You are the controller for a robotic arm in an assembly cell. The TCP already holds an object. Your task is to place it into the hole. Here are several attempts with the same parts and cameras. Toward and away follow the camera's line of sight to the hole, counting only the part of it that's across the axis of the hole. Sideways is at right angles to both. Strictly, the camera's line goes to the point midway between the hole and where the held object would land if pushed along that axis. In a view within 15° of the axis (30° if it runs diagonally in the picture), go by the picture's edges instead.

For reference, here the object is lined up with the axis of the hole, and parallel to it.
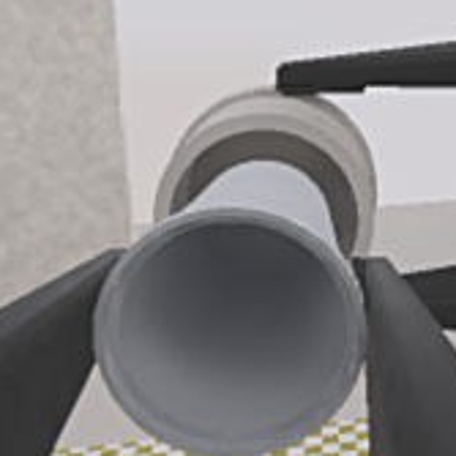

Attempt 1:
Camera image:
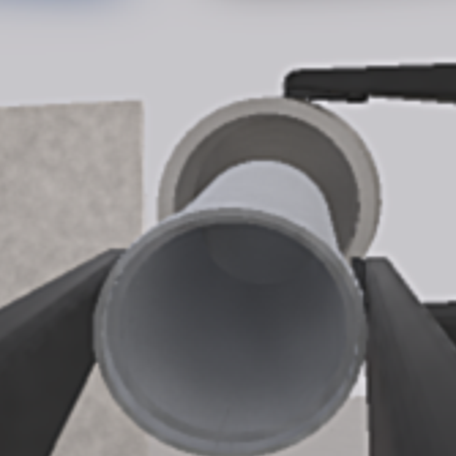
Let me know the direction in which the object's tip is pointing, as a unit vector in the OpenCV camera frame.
[-0.06, -0.18, 0.98]

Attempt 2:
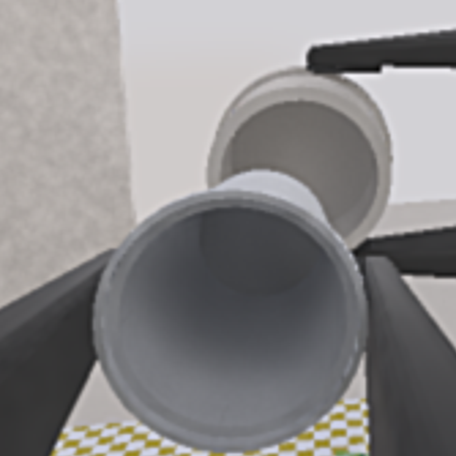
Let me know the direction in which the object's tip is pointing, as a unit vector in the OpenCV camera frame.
[-0.08, -0.09, 0.99]

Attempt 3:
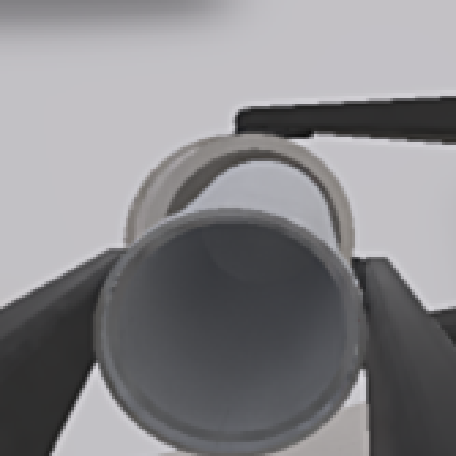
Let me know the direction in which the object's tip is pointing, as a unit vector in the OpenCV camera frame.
[-0.06, -0.18, 0.98]

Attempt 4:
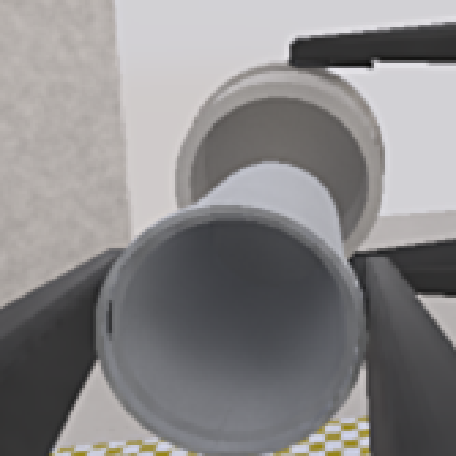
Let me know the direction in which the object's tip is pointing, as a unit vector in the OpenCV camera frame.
[-0.03, -0.16, 0.99]

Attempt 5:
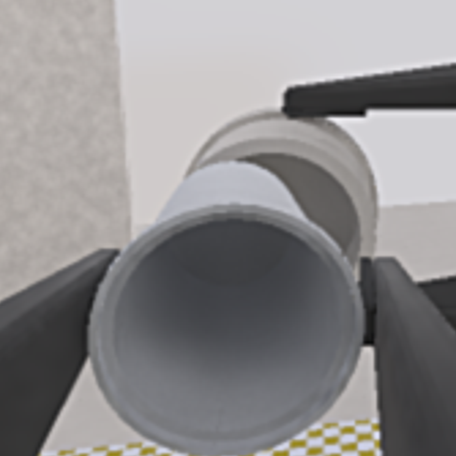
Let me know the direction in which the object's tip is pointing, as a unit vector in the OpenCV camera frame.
[-0.20, -0.16, 0.97]

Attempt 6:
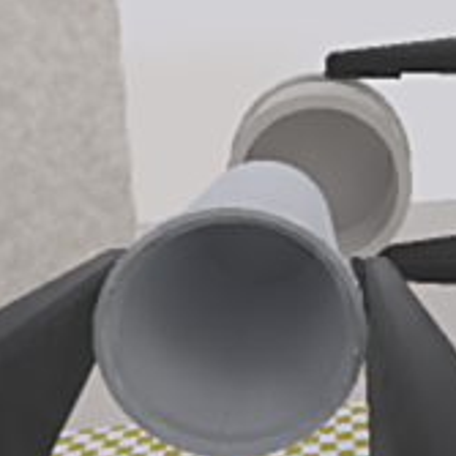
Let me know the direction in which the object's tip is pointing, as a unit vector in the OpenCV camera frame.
[-0.06, -0.18, 0.98]

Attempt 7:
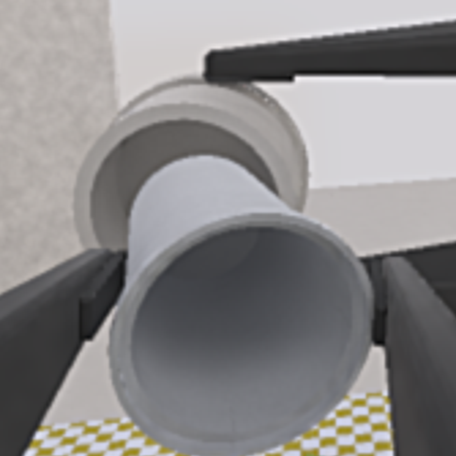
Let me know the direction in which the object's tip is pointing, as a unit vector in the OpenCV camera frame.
[-0.37, -0.22, 0.90]
